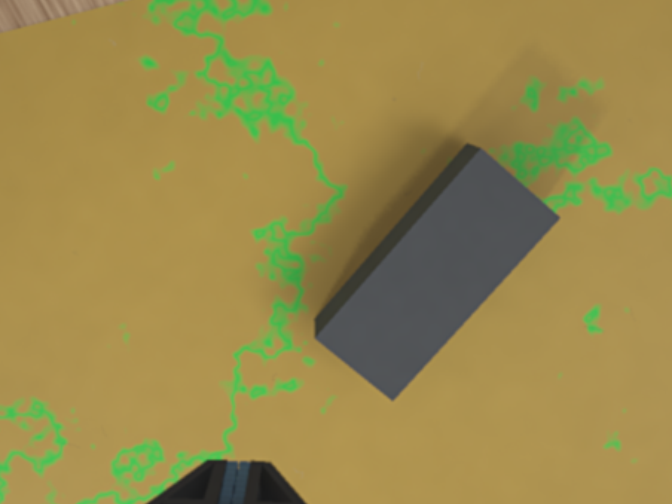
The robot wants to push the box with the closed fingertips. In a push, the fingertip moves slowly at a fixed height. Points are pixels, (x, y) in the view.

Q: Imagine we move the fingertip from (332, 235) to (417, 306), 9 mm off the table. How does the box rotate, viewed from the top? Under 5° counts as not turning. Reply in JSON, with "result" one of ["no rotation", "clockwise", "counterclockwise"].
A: {"result": "counterclockwise"}
